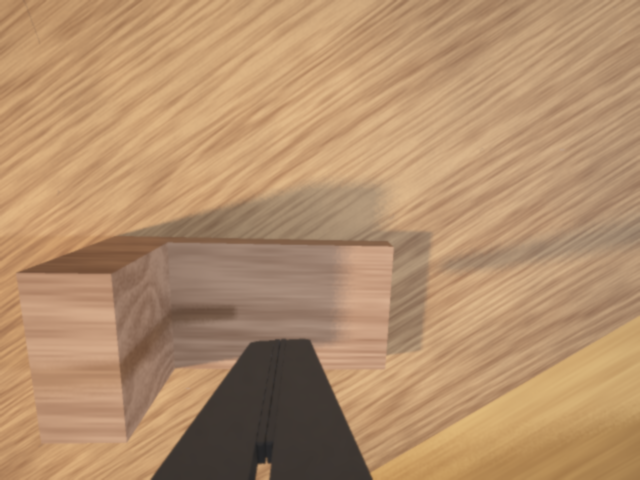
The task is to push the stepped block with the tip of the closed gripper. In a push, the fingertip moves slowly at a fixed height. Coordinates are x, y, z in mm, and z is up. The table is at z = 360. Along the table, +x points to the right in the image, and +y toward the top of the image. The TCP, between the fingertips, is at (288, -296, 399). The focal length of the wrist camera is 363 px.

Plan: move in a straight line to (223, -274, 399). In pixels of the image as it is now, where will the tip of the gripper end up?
(44, 278)

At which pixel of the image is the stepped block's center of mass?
(195, 314)

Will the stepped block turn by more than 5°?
Yes

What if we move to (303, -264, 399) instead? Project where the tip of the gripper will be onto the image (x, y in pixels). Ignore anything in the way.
(332, 240)

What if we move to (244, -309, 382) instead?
(156, 357)
